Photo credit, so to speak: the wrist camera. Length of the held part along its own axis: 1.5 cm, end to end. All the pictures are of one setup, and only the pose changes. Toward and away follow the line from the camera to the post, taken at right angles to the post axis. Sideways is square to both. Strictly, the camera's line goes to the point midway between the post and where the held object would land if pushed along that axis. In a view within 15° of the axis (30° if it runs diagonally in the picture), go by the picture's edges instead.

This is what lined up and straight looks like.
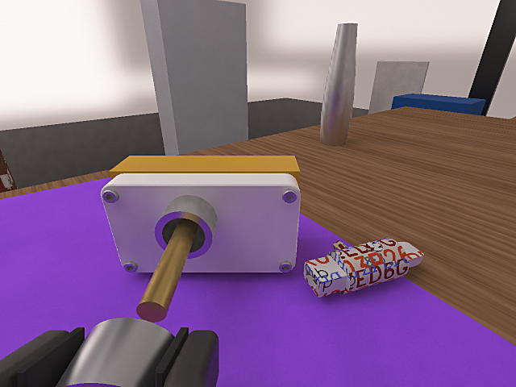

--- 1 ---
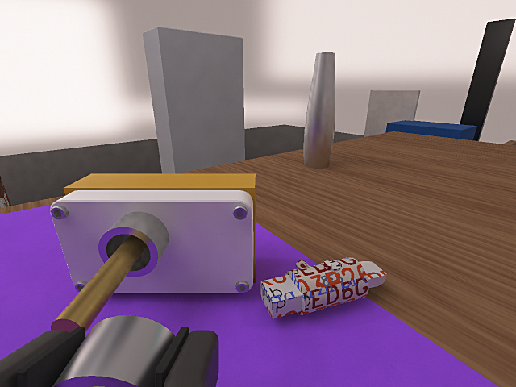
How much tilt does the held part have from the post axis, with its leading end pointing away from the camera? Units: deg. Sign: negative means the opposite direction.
-1
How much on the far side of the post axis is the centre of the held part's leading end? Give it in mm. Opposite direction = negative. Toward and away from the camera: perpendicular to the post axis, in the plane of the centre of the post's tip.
-13.0
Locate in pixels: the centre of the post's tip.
[67, 330]
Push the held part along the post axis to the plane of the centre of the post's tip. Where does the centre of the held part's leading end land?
[145, 329]
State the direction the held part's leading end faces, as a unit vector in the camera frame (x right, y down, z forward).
[0.00, -0.40, 0.92]

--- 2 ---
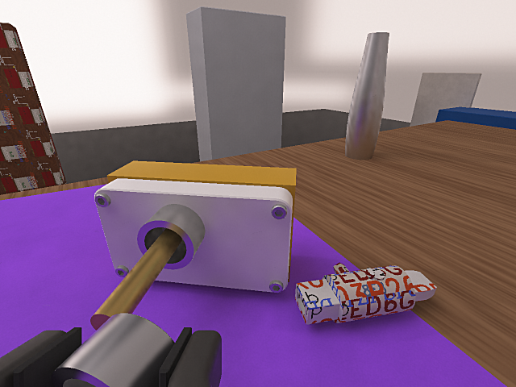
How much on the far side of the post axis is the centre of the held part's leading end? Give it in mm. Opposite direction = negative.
-8.5
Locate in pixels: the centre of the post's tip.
[105, 325]
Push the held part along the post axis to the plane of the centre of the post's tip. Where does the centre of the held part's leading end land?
[154, 330]
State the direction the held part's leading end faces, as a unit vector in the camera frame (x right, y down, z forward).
[0.31, -0.37, 0.88]
